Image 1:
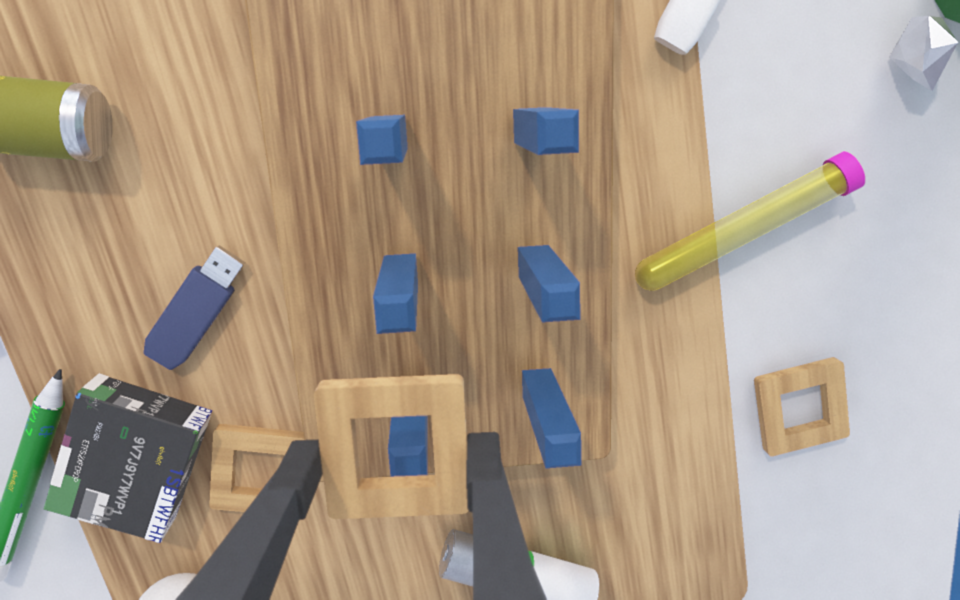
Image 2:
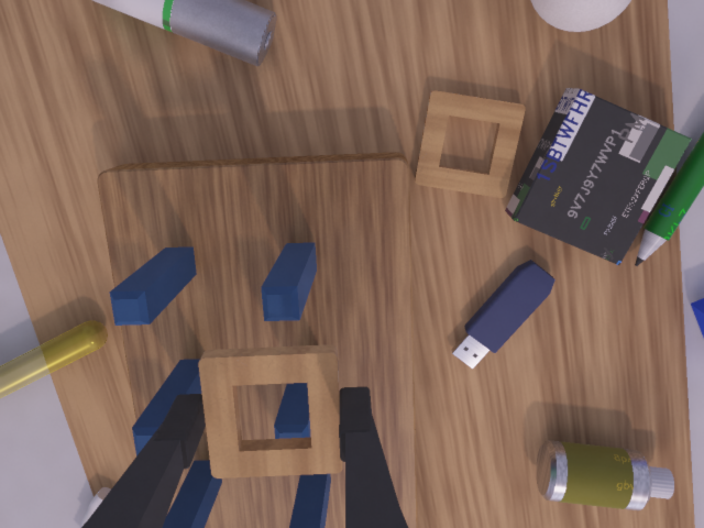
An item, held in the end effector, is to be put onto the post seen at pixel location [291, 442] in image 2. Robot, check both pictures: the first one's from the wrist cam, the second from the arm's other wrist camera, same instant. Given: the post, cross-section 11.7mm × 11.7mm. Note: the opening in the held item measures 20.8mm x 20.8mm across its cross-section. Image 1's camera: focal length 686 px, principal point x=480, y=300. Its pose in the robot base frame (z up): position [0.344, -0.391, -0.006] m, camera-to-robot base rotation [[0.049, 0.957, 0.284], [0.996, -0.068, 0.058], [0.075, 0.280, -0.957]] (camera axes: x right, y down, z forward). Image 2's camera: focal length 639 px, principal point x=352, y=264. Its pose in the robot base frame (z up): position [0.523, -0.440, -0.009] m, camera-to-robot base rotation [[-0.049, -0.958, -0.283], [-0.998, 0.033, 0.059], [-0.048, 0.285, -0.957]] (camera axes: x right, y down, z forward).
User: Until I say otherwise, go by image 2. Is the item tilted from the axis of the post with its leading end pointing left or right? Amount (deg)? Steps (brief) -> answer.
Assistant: Leading end at x=274, y=407
10 mm back along its center line: x=271, y=425
If it were straight, that would be at x=268, y=425
The difference has a component of 2.1 px right
At about 3.64 px/mm, that's 2.1 / 3.64 = 0.6 mm
Its rear end leans asin(0.6 / 10) = 3° that way, so its leading end points left
Answer: 3° left
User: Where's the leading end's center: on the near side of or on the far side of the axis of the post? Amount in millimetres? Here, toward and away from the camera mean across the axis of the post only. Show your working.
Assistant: Image 2: leading end at x=274, y=407, post at x=291, y=442
Image 1: leading end at x=396, y=442, post at x=394, y=316
Let g be the gap along the axis, d the offset away from image 2's camera, and s the offset to the right in image 2
s ≈ -8.0 mm
In image 2 it looks -8.6 mm out along the axis: 0.55 g + 0.84 d + 0.03 s = -8.6
In image 1 it looks 33.4 mm out along the axis: 0.31 g - 0.95 d - 0.1 s = 33.4
Solving: g = 24.8 mm, d = -26.2 mm
Answer: 26.2 mm to the near side
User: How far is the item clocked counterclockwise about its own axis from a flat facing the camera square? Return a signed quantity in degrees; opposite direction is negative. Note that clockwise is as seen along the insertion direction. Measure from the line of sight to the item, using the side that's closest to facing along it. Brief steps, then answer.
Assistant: Across its leading end, its midline runs from x=209, y=409 to x=340, y=404
Square to the camera, that would run from x=209, y=394 to x=338, y=419
So it's rolled about 15° counterclockwise
Answer: 15
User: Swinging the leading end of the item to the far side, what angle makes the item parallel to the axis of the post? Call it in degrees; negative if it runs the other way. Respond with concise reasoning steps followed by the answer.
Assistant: Leading end at x=274, y=407
10 mm back along its center line: x=271, y=425
If it were straight, that would be at x=268, y=425
The difference has a component of 0.6 px to the near side
At about 3.2 px/mm, that's 0.6 / 3.2 = 0.2 mm
Its rear end leans asin(0.2 / 10) = 1° that way, so its leading end points to the far side
Answer: -1
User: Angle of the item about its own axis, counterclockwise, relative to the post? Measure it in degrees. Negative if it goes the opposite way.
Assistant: 0
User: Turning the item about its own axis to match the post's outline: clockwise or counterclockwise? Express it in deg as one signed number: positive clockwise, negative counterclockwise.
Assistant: 0
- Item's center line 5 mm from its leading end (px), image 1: x=394, y=451
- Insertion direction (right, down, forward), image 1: [-0.07, -0.28, 0.96]
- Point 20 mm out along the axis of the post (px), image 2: x=282, y=478
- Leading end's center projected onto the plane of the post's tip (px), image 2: x=287, y=368
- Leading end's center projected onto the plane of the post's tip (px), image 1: x=399, y=402
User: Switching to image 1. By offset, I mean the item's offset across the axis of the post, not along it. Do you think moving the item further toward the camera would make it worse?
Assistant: No
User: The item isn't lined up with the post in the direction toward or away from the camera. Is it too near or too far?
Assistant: Too far
